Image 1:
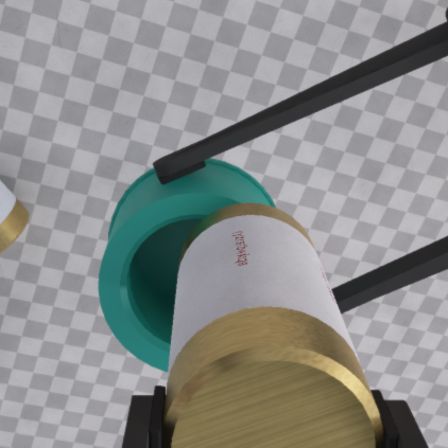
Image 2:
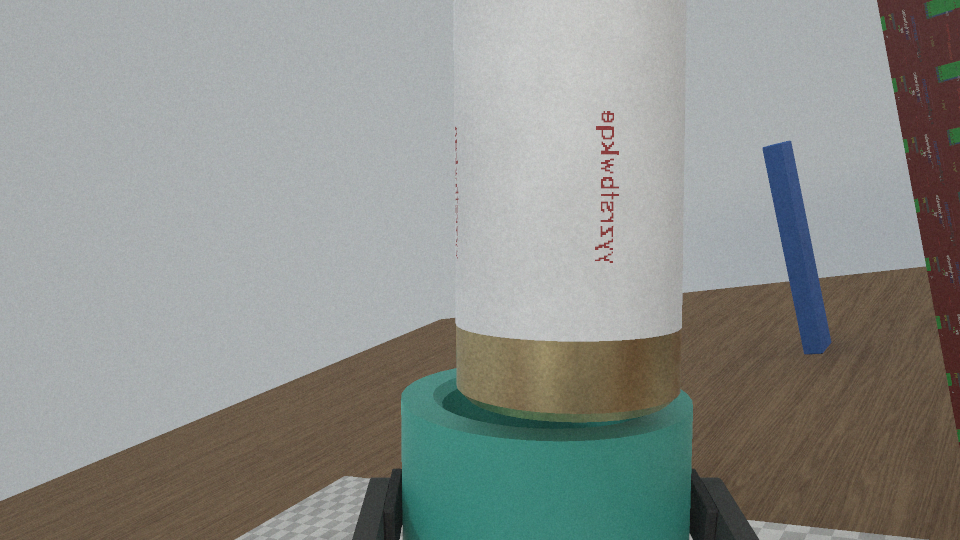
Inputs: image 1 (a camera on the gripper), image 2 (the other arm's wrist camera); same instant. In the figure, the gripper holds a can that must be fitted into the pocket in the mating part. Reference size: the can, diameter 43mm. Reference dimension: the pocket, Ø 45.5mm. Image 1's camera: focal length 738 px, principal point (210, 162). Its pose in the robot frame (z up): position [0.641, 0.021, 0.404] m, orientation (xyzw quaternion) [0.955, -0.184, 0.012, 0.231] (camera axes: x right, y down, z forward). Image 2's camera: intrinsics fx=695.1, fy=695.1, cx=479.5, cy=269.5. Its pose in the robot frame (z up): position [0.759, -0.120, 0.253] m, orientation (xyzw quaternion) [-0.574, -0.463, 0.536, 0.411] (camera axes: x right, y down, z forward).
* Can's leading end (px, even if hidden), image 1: (247, 266)
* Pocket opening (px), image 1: (196, 287)
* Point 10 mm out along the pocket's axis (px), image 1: (196, 300)
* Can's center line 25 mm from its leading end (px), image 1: (252, 300)
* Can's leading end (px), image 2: (566, 393)
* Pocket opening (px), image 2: (544, 393)
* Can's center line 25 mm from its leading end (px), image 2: (566, 266)
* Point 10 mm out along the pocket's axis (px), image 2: (544, 349)
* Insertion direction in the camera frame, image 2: [0.00, 1.00, 0.09]
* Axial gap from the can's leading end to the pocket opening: 5 mm
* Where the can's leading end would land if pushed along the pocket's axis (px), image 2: (566, 418)
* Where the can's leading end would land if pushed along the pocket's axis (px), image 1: (246, 260)
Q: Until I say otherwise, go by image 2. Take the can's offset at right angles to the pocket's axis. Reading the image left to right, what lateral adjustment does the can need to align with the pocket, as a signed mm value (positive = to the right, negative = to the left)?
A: -5 mm
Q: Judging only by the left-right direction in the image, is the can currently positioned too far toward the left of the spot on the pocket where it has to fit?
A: No
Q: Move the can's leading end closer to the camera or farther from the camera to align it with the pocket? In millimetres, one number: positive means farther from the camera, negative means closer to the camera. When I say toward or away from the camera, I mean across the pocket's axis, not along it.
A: 18
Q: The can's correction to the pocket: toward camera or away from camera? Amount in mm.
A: Away from camera, 18 mm.
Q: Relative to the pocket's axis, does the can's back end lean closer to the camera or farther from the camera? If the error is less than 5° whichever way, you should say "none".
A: none
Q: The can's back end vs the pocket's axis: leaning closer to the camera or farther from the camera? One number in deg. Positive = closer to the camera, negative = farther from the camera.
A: -1
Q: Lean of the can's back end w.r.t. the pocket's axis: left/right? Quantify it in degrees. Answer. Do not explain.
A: 0°
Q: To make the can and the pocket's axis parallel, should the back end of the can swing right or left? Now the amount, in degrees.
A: 0°
